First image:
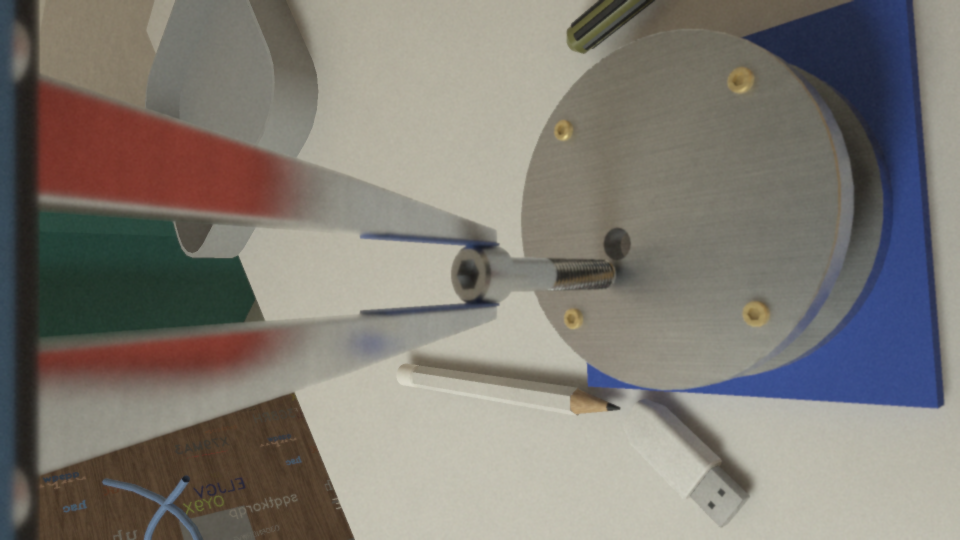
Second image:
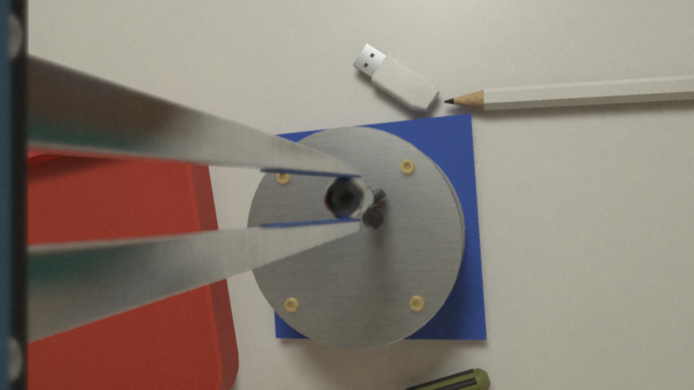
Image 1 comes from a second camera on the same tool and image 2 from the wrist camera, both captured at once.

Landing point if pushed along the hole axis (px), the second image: (378, 198)
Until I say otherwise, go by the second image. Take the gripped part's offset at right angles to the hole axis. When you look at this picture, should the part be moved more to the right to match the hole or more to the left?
left
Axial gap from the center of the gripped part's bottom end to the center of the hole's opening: 2.7 mm
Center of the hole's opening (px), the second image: (372, 218)
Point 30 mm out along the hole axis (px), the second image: (353, 222)
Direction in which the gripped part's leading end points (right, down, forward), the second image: [0.26, 0.00, 0.97]
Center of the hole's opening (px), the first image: (616, 243)
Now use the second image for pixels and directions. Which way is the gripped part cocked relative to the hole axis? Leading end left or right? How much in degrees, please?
0°
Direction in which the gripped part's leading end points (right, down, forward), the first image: [0.72, 0.00, 0.69]
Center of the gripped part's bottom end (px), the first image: (603, 274)
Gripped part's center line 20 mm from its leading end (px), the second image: (364, 198)
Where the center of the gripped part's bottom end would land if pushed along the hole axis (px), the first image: (610, 274)
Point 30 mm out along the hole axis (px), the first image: (540, 239)
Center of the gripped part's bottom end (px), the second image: (376, 198)
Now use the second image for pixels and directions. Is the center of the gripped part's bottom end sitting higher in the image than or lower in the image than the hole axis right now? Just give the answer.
Higher
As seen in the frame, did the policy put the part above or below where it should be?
Above
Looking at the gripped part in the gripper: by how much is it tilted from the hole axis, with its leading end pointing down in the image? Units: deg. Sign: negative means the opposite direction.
0
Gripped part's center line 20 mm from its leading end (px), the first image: (553, 274)
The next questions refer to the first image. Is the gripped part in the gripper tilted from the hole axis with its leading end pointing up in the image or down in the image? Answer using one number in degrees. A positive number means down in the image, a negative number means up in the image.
0
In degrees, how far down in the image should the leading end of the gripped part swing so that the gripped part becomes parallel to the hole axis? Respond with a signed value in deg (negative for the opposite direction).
0
